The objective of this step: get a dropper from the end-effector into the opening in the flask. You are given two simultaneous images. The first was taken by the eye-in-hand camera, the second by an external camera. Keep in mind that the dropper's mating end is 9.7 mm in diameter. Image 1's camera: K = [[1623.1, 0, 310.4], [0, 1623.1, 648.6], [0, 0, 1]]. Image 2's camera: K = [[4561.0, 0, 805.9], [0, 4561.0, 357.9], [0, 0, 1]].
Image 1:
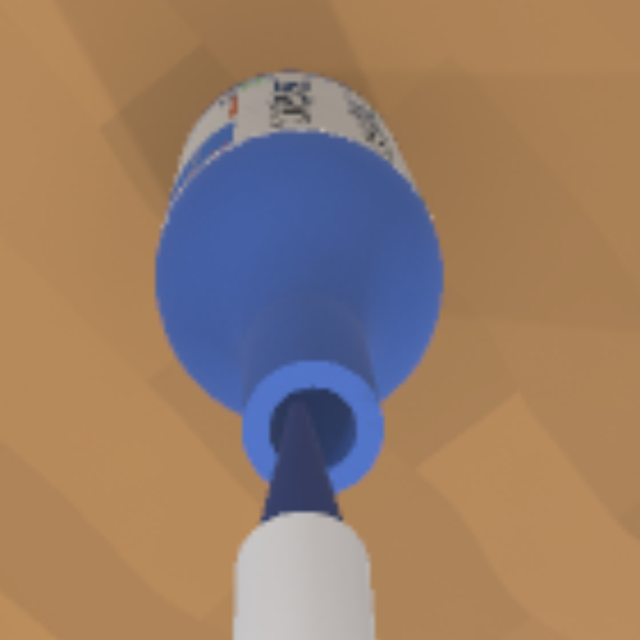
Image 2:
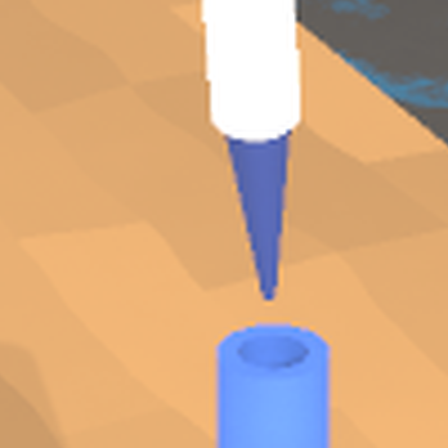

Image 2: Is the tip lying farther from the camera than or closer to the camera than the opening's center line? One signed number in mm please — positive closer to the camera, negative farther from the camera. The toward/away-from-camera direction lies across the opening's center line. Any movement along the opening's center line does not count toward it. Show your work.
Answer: Image 2: tip at (269, 295), opening at (273, 351)
Image 1: tip at (298, 409), opening at (312, 430)
Let g be the gap along the axis, d the offset away from image 2's camera, and s the offset to the right in image 2
s ≈ -0.6 mm
In image 2 it looks 8.1 mm out along the axis: 0.87 g + 0.49 d = 8.1
In image 1 it looks -2.4 mm out along the axis: 0.31 g - 0.94 d - 0.16 s = -2.4
Solving: g = 6.6 mm, d = 4.8 mm
Answer: -4.8

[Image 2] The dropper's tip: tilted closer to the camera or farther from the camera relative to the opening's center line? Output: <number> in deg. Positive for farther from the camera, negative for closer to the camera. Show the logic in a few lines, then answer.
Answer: If it were straight, the dropper would be seen about 61° from end-on
It's seen about 52° from end-on
Its rear end leans 61 - 52 = 9° closer to the camera, so its tip points farther from the camera
Answer: 9

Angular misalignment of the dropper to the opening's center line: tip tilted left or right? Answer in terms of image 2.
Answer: right

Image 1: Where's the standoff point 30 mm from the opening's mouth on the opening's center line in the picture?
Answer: (322, 527)

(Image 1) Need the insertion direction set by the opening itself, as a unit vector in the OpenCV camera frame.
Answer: [-0.03, -0.44, 0.90]

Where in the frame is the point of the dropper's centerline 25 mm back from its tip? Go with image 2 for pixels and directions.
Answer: (259, 156)

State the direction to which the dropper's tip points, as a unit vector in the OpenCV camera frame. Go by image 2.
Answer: [-0.02, 0.78, 0.62]

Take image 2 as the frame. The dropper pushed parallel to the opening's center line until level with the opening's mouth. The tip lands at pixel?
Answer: (269, 335)

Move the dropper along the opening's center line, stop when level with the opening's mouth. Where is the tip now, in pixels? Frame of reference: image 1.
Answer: (297, 391)
